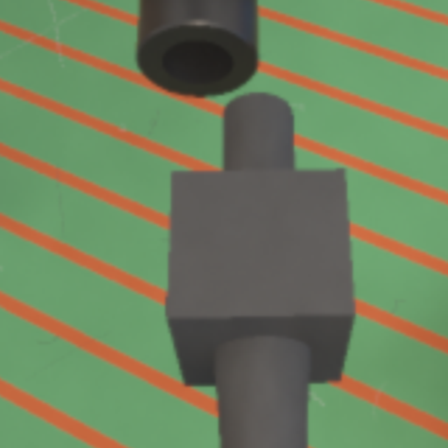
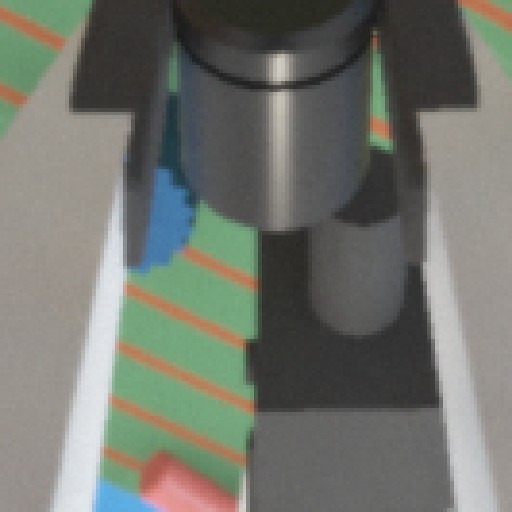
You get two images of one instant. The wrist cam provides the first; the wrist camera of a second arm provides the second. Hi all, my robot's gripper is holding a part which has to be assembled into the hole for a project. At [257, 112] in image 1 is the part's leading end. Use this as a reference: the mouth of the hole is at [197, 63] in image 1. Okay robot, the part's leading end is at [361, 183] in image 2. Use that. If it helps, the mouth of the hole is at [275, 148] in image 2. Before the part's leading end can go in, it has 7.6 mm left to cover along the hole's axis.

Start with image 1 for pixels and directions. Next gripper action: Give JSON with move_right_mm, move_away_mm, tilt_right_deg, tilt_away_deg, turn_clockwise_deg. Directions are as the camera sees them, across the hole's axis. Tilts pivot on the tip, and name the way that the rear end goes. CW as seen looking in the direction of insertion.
{"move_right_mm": -8.8, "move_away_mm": -1.5, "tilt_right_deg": 0, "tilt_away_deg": 0, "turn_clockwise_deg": 0}
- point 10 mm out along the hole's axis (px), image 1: [196, 119]
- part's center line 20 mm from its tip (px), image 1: [260, 233]
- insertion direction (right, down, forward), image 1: [-0.04, -0.88, 0.47]
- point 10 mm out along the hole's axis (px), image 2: [275, 215]
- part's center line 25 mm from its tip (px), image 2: [354, 331]
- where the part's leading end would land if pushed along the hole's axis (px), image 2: [364, 132]
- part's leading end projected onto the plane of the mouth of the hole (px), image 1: [257, 70]
